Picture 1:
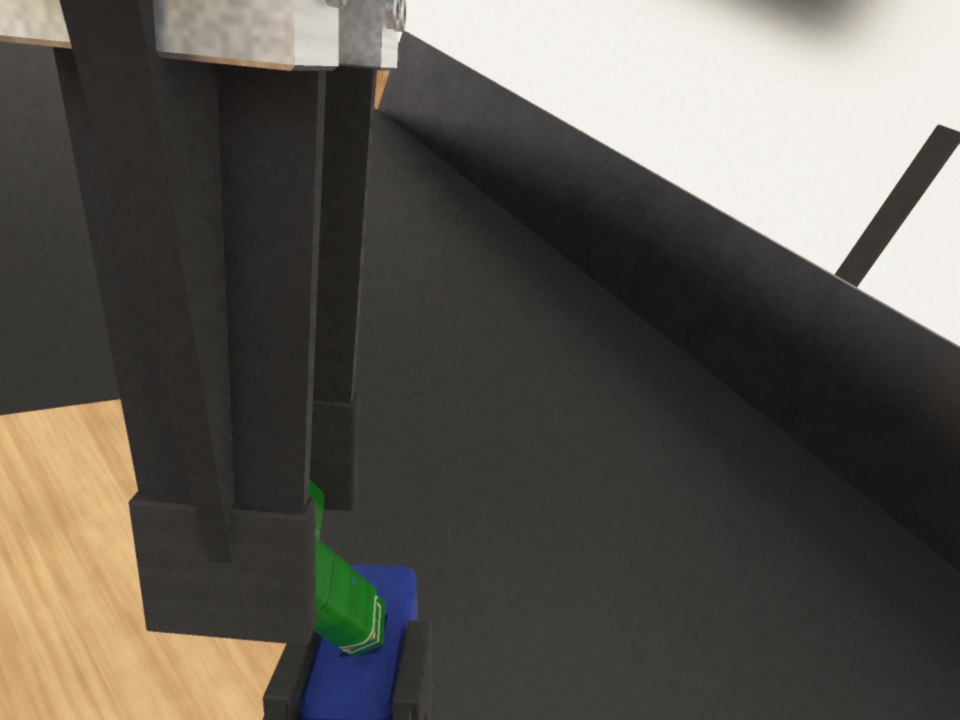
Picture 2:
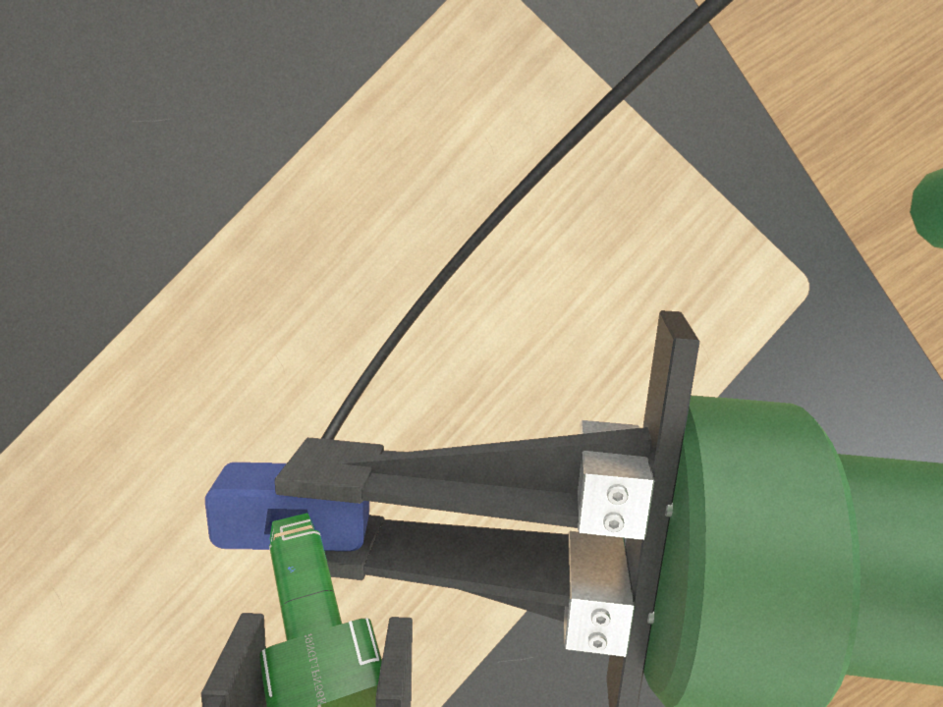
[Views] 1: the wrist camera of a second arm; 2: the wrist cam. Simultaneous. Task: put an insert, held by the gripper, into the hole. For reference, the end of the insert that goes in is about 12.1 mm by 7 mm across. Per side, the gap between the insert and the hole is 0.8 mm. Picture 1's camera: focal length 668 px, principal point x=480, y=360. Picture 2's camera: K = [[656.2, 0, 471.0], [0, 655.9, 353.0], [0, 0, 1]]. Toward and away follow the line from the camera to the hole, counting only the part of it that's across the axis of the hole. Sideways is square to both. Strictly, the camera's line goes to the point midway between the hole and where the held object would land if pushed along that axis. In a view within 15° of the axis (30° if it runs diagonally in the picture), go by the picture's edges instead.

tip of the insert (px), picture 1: x=370, y=626
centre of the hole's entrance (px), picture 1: x=365, y=632
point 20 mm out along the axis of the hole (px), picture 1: x=359, y=562
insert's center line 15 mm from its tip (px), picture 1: x=334, y=599
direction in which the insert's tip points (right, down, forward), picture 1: [0.38, 0.64, 0.67]
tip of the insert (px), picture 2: x=291, y=524
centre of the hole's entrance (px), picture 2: x=288, y=522
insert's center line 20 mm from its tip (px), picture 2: x=305, y=590
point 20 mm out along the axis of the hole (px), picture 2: x=269, y=569
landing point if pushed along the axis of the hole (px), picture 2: x=294, y=516
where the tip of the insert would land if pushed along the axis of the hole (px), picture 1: x=371, y=638
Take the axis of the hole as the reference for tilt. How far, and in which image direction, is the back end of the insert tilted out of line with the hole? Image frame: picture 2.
28° to the right
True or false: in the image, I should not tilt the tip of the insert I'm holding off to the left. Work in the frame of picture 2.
True
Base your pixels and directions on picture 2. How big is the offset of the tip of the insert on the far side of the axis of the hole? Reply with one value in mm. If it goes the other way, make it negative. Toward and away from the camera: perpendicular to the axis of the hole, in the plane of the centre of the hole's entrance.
-2.2
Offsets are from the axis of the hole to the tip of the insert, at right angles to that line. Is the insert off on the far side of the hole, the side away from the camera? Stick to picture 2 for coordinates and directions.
No
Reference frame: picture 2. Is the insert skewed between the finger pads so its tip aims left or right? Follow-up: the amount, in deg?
22 degrees left
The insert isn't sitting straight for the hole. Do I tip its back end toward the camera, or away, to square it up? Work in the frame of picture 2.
Toward
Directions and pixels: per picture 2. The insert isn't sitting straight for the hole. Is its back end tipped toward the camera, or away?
Away
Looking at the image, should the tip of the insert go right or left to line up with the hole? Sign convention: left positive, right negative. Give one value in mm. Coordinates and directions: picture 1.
1.3
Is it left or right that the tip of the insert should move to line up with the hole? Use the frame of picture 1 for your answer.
left
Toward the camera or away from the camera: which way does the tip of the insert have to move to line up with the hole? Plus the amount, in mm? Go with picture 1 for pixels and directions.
2.0 mm away
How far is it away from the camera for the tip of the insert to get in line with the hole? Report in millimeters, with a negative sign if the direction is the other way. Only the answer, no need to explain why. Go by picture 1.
2.0
